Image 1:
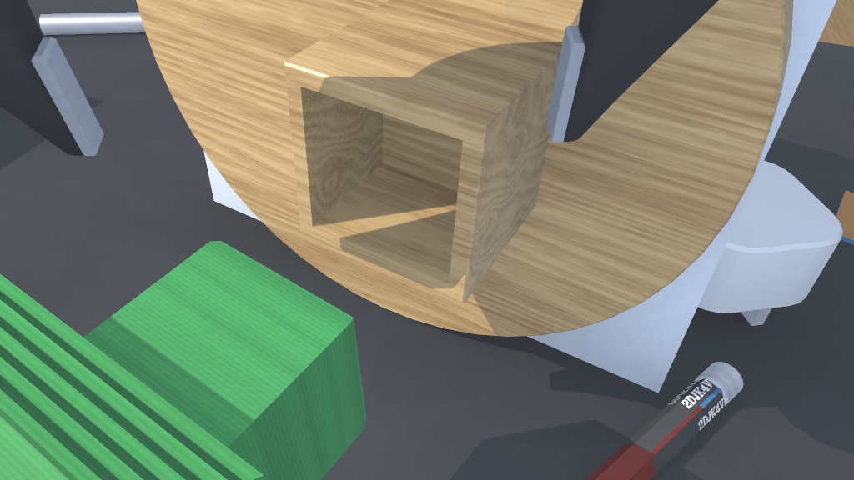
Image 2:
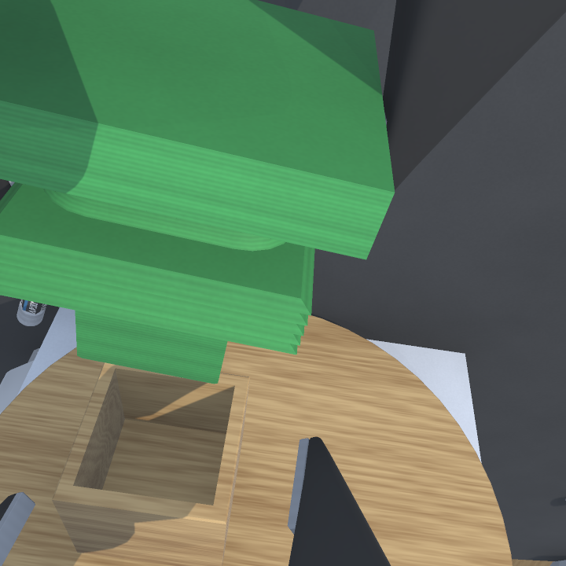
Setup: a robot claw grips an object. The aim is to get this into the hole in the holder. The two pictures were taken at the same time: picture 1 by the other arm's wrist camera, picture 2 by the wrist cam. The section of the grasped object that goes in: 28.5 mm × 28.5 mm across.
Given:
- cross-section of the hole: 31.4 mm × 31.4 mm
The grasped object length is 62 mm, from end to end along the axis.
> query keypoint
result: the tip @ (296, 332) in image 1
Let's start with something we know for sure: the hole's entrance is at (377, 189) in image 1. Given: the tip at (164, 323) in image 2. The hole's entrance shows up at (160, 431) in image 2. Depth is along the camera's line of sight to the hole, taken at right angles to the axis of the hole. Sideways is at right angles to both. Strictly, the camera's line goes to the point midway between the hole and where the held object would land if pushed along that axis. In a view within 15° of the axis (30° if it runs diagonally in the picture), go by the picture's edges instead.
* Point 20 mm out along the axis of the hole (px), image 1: (310, 251)
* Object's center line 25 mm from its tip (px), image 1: (175, 447)
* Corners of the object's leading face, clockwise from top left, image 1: (221, 240), (353, 317), (366, 417), (253, 343)
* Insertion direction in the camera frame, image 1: [0.49, -0.55, 0.68]
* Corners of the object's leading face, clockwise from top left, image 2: (120, 270), (232, 294), (214, 383), (82, 358)
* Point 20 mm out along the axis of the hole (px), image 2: (156, 387)
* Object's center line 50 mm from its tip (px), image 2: (186, 119)
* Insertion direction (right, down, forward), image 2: [-0.11, 0.67, 0.73]
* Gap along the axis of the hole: 26 mm
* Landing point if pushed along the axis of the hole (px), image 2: (168, 387)
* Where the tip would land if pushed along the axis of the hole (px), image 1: (382, 243)

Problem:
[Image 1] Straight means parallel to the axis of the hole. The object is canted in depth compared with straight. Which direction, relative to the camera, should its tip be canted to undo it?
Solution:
Away from the camera

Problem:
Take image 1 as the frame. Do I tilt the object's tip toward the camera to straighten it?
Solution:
No.

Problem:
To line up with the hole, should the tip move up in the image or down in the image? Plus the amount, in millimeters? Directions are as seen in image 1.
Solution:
Up, 8 mm

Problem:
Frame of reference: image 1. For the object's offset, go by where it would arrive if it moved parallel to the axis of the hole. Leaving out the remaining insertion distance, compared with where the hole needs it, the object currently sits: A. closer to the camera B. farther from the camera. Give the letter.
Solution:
B

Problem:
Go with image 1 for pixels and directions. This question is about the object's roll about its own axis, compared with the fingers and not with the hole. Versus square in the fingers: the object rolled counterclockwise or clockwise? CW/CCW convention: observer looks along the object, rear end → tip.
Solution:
Clockwise

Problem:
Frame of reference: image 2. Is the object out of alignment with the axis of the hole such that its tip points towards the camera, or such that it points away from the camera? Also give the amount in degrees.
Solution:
Towards, 3 degrees

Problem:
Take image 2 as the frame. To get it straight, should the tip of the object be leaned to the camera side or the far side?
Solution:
Lean it 3° to the far side.

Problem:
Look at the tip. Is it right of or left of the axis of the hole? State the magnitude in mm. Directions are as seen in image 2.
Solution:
Right, 3 mm

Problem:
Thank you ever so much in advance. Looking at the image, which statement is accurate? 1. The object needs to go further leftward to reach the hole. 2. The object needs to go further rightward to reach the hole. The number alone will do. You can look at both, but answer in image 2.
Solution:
1
